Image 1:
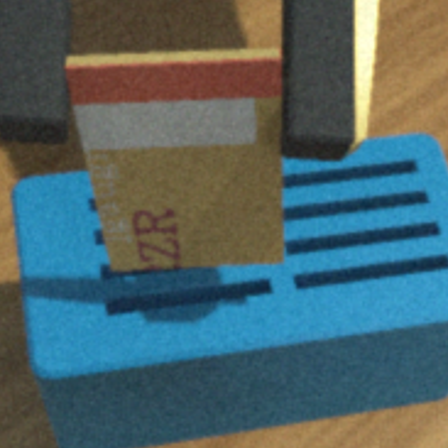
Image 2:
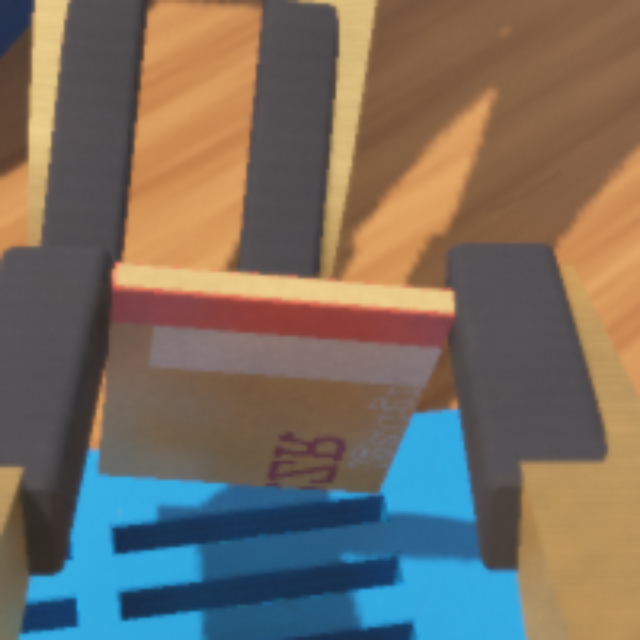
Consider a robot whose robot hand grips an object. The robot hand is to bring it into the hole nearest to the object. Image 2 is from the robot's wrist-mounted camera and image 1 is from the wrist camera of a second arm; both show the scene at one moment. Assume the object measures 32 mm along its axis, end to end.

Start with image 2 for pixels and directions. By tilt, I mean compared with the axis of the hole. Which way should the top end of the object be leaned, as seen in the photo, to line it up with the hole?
Left
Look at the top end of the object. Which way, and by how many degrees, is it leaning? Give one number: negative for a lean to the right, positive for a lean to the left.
-5°
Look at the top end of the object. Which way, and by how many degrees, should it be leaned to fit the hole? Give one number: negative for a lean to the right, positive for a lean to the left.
+5°
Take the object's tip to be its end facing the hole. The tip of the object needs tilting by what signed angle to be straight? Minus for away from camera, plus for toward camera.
+9°
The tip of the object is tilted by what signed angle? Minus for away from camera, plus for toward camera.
-9°
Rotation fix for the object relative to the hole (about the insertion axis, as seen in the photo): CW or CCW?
CCW
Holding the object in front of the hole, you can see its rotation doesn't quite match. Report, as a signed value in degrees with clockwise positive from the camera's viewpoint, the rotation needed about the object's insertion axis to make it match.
-10 degrees
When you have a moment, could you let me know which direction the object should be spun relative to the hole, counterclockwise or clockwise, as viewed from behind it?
Counterclockwise
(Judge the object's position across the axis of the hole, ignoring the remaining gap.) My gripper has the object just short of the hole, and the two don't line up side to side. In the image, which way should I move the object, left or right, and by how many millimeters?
Right, 1.4 mm
